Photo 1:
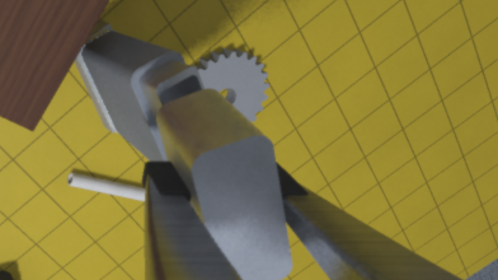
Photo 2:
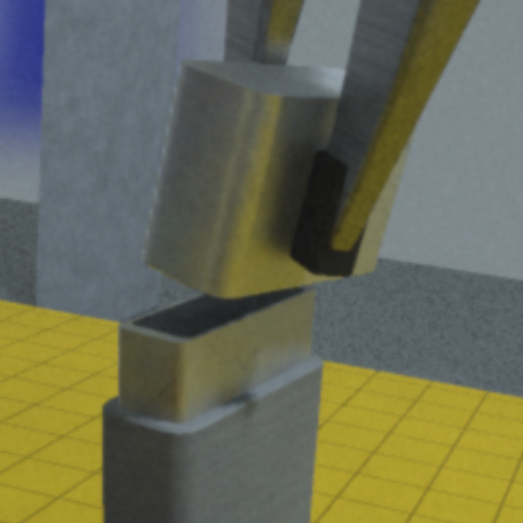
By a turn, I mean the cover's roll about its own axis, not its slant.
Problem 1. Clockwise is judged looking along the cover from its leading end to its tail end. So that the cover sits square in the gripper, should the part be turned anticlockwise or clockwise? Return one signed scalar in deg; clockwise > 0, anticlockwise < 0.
-23
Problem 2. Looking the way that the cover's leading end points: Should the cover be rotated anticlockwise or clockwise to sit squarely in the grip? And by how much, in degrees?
23° clockwise
